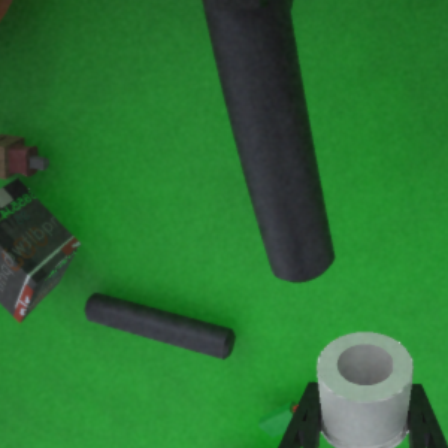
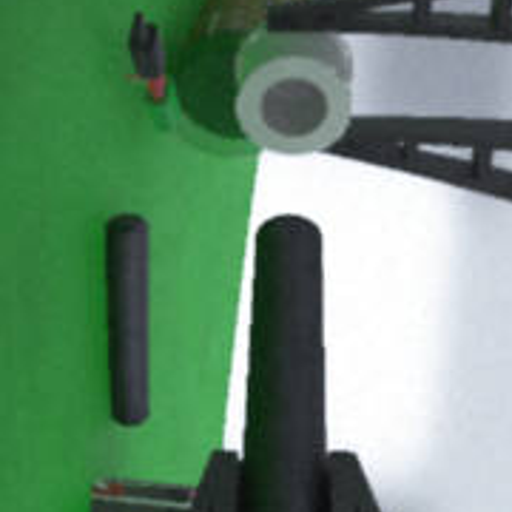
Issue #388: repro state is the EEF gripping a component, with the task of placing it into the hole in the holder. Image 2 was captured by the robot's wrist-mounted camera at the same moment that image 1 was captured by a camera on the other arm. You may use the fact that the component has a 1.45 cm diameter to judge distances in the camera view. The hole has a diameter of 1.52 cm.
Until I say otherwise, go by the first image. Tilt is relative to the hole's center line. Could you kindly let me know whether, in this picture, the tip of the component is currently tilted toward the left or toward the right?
The tip is tilted toward the right.
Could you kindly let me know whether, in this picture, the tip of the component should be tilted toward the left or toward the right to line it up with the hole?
The tip should be tilted toward the left.
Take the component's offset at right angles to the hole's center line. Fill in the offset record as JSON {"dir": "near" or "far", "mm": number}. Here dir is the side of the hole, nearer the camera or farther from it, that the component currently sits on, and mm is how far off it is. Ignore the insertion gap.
{"dir": "far", "mm": 2}
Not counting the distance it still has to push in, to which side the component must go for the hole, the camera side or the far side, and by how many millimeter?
To the camera side, 2 mm.
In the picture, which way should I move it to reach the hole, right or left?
right
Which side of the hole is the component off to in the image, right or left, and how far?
Left, 14 mm
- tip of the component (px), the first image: [304, 269]
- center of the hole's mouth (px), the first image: [365, 363]
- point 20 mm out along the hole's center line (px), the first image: [366, 304]
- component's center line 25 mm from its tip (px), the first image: [279, 164]
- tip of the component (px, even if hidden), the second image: [289, 231]
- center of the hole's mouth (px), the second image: [293, 108]
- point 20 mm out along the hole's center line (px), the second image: [293, 151]
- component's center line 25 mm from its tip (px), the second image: [287, 324]
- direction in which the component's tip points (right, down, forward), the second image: [0.00, -0.84, 0.54]
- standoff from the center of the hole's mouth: 29 mm
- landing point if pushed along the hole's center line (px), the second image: [289, 160]
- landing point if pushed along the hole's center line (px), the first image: [313, 359]
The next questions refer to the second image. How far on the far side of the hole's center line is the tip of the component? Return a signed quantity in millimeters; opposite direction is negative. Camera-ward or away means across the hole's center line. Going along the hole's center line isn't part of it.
+14
